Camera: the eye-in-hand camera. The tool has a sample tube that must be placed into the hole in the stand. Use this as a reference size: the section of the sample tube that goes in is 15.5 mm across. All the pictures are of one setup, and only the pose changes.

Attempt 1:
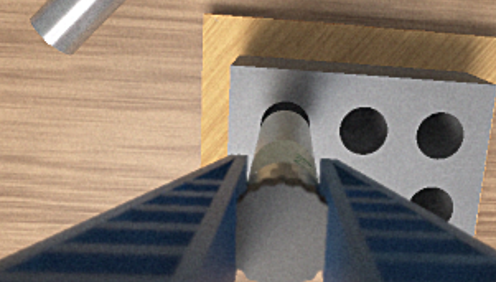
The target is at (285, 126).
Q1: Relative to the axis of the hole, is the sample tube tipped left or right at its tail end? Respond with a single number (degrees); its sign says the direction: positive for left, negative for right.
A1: 0
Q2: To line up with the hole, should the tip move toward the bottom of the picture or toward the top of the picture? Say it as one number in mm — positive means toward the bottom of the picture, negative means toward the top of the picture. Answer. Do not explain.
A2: 0.0
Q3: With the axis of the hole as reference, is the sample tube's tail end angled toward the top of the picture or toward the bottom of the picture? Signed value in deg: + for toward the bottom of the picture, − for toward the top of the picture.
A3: 0
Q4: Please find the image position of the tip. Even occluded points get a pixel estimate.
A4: (285, 135)
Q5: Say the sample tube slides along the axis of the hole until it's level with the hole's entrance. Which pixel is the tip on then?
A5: (285, 126)
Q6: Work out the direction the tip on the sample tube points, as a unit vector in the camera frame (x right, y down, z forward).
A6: [-0.07, -0.29, 0.95]

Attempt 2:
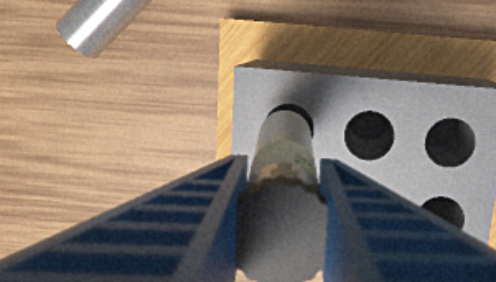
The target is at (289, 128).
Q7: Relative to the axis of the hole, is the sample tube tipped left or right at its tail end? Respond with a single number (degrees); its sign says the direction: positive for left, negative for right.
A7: -7
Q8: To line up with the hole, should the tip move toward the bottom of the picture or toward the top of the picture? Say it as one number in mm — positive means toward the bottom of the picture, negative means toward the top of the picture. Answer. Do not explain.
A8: -0.2
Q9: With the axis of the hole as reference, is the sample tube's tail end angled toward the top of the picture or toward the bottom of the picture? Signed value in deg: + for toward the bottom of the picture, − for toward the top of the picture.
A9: 2
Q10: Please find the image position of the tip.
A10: (285, 135)
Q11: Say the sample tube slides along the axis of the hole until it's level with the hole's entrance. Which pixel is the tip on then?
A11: (289, 129)
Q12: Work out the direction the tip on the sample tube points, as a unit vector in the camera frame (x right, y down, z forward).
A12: [-0.07, -0.29, 0.95]

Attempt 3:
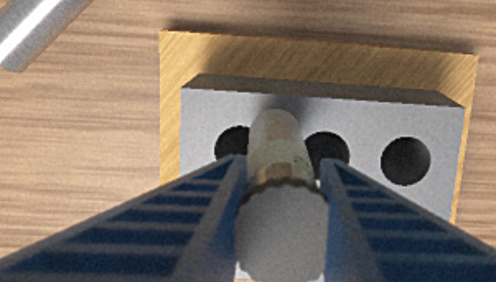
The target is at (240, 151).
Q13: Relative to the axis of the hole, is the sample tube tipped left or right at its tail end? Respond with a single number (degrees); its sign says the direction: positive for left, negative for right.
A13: -3
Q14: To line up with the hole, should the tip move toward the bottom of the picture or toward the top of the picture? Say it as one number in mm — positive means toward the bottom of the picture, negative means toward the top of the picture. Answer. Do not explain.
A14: 5.8
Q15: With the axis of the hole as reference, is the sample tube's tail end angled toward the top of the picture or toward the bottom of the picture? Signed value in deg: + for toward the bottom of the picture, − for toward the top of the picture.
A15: 1
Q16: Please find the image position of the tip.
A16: (275, 133)
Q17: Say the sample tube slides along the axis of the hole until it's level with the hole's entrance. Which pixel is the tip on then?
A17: (275, 132)
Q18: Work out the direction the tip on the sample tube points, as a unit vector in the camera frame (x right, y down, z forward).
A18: [-0.12, -0.30, 0.95]

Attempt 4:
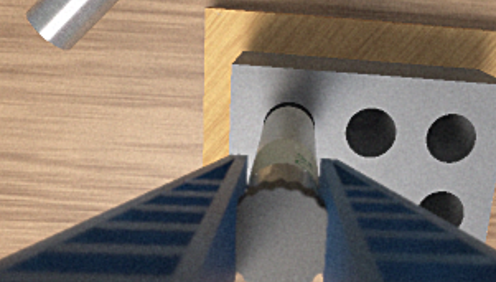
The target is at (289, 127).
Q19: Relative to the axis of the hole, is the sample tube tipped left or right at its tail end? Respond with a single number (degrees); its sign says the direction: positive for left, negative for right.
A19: 0
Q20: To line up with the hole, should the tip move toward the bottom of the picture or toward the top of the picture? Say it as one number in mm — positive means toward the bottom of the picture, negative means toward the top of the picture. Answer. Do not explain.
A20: 0.1
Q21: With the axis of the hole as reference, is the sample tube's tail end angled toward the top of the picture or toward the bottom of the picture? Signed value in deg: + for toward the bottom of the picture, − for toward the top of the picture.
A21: 0
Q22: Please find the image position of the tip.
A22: (288, 131)
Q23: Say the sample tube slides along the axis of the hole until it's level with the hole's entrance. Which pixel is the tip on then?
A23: (289, 127)
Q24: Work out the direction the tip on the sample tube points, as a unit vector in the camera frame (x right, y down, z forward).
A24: [-0.05, -0.31, 0.95]

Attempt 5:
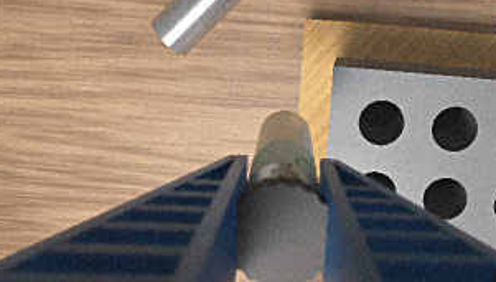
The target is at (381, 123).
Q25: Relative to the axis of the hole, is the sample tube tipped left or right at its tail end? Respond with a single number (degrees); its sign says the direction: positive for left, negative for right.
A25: -6
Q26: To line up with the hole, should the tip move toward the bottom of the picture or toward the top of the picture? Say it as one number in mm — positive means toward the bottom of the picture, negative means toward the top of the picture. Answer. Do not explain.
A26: 1.7
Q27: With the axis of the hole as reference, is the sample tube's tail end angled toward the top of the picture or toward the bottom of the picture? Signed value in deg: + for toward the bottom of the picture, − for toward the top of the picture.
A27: 0
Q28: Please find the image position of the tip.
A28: (285, 135)
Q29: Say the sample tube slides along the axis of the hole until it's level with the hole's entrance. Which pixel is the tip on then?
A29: (294, 117)
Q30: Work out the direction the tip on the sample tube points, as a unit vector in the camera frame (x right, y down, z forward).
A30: [-0.07, -0.29, 0.95]

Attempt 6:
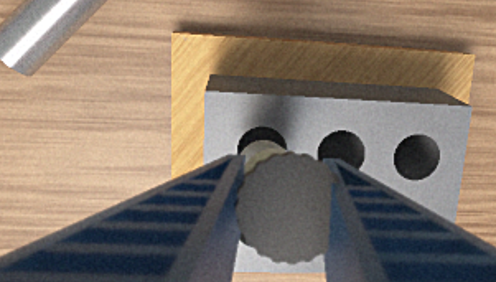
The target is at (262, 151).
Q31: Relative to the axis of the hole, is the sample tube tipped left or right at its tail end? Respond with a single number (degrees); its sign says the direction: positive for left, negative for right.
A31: -2
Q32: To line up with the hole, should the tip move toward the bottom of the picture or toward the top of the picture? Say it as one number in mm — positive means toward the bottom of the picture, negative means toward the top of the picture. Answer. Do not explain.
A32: -1.8
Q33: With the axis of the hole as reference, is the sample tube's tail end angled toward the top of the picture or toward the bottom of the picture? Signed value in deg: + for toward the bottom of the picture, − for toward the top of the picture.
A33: -11
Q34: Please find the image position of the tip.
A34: (263, 165)
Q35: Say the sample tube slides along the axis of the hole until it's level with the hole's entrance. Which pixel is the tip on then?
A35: (262, 156)
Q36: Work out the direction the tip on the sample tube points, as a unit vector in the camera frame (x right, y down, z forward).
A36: [-0.18, -0.13, 0.98]

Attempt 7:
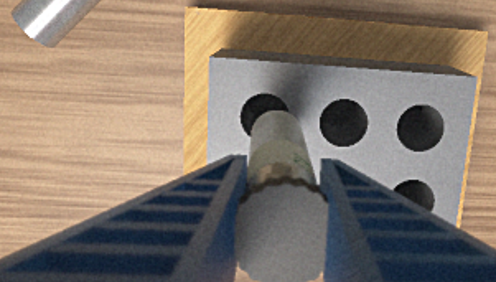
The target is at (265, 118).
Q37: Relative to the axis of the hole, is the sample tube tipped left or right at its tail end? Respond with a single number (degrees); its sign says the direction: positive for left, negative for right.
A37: -2
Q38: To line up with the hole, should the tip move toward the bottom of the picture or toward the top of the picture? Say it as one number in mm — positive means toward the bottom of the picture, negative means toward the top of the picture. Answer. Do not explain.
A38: -2.5
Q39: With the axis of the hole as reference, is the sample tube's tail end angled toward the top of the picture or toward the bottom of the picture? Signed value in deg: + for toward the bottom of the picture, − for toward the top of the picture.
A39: 0
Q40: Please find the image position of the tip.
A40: (277, 135)
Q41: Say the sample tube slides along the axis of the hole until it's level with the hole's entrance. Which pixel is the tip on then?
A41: (278, 125)
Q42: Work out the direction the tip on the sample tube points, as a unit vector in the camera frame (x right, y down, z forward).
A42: [-0.11, -0.29, 0.95]

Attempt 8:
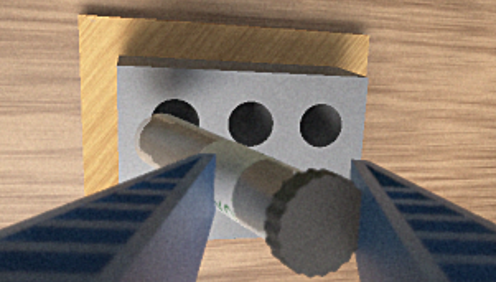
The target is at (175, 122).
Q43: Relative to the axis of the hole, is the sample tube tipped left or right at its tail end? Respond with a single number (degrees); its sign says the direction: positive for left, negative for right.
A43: -17
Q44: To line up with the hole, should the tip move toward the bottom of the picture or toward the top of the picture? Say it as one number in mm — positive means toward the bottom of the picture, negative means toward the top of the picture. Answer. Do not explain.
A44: 1.5
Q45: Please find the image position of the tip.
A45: (160, 139)
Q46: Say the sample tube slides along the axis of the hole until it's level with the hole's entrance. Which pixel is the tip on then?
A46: (156, 119)
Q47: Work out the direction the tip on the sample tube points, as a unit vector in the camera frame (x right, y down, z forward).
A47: [-0.58, -0.25, 0.78]
